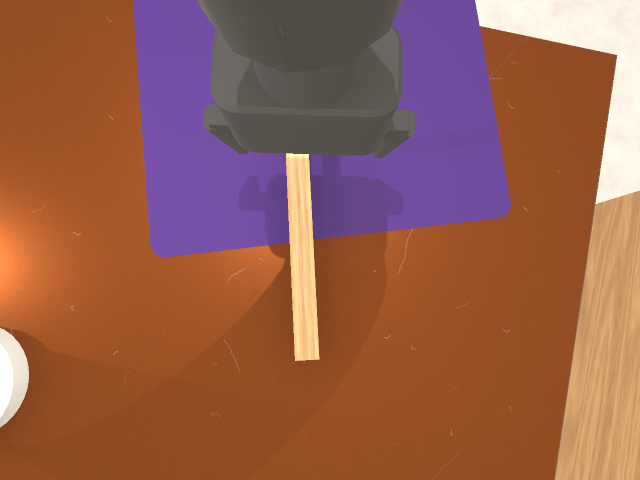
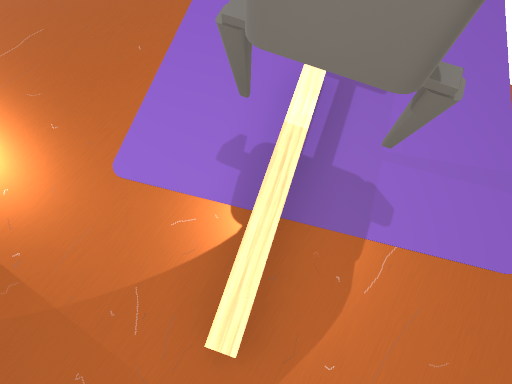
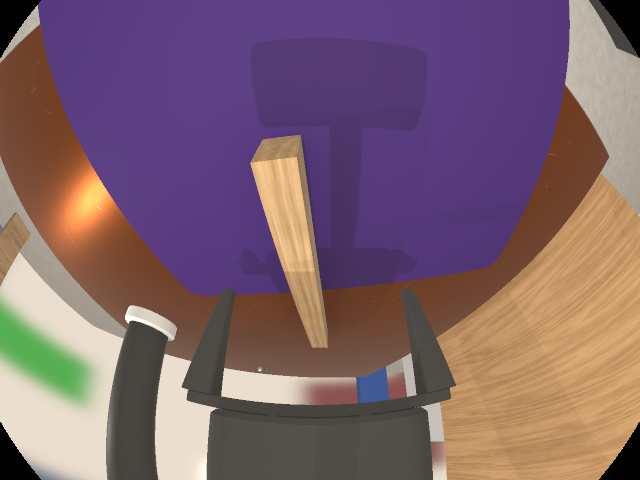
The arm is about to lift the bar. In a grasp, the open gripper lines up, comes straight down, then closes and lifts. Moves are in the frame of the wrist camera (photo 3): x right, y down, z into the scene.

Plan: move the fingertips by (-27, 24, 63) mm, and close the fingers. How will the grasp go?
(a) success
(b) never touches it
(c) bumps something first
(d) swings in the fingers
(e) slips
a
